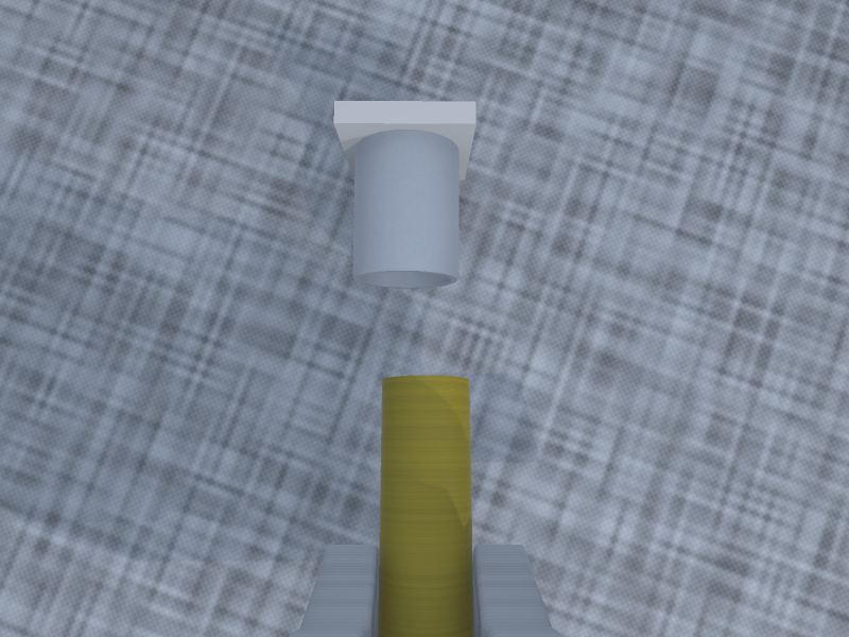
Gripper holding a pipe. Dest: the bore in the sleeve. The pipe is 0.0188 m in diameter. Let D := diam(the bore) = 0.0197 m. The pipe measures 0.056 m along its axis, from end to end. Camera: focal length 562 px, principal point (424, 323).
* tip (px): (425, 380)
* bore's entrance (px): (406, 280)
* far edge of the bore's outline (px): (406, 287)
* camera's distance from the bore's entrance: 12.3 cm
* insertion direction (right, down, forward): [0.01, -1.00, 0.10]
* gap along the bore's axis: 21.8 mm
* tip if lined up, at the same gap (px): (405, 380)
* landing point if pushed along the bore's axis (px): (426, 280)
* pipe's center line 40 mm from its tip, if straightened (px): (424, 574)
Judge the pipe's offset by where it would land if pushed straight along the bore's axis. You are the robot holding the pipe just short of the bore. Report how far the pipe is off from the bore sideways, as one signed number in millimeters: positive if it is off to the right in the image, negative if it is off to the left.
+4.4 mm
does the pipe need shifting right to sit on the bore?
no
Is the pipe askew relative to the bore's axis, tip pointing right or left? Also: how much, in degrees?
left, 0.2 degrees
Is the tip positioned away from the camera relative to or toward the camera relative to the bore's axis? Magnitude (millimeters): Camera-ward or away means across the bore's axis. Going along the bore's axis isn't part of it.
toward, 0.2 mm
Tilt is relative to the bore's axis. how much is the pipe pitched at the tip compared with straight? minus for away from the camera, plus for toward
-6.7°
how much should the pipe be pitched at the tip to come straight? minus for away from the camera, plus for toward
+6.7°
